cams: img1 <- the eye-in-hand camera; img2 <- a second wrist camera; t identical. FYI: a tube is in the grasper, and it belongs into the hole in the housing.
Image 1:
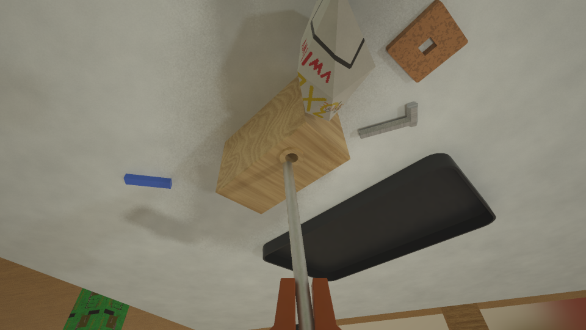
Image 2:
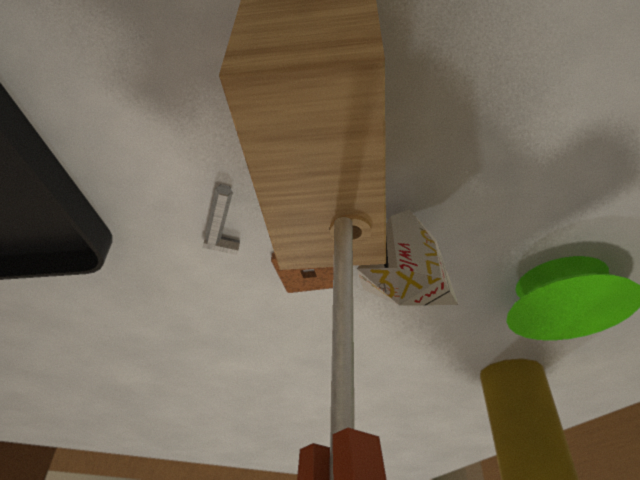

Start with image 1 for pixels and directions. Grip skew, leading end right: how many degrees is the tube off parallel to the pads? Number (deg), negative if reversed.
-6

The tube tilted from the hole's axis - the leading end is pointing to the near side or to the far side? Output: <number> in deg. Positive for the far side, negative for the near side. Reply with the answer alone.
1

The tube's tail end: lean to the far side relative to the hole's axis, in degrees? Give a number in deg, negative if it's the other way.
-1

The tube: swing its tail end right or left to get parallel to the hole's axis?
left

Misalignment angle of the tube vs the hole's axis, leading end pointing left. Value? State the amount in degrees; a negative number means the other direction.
3

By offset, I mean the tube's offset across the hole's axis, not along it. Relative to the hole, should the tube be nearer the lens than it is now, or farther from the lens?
Nearer

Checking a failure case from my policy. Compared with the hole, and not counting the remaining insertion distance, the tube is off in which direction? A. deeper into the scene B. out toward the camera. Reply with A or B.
A

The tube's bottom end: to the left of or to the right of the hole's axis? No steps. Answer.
left

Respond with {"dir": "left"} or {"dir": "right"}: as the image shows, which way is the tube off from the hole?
{"dir": "left"}
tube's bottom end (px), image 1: [287, 164]
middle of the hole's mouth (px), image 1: [291, 158]
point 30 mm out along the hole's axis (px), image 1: [294, 200]
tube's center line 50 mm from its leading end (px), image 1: [296, 241]
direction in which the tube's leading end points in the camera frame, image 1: [-0.10, -0.72, 0.69]
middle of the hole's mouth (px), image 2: [350, 232]
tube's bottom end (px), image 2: [343, 222]
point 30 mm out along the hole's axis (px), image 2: [353, 308]
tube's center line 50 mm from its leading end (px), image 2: [342, 369]
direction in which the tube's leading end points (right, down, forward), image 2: [0.03, -0.80, 0.60]
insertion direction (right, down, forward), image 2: [0.01, -0.77, 0.64]
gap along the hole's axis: 0.3 mm
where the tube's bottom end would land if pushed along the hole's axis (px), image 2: [343, 222]
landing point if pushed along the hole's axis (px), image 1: [287, 164]
